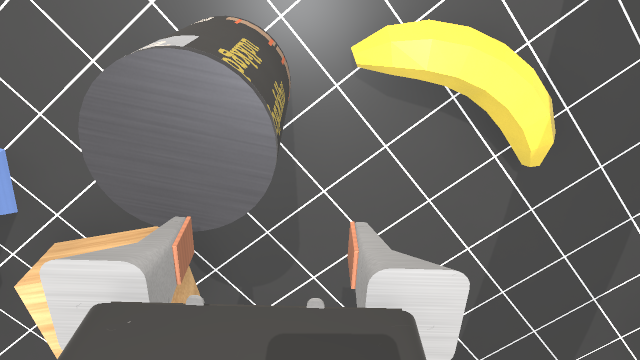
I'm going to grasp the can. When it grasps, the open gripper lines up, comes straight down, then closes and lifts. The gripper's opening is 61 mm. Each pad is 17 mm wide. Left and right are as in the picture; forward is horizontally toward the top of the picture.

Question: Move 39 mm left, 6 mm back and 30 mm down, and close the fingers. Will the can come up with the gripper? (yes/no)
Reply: no

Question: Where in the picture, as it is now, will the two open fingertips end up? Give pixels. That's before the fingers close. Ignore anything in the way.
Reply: (123, 210) and (258, 214)

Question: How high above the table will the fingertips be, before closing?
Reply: 90 mm

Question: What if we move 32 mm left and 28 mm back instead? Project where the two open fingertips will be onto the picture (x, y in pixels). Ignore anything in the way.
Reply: (124, 292) and (270, 296)

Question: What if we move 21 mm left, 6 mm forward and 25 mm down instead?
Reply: (156, 192) and (297, 196)

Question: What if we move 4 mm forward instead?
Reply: (191, 226) and (349, 231)

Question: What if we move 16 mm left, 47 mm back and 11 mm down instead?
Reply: (176, 308) and (309, 311)
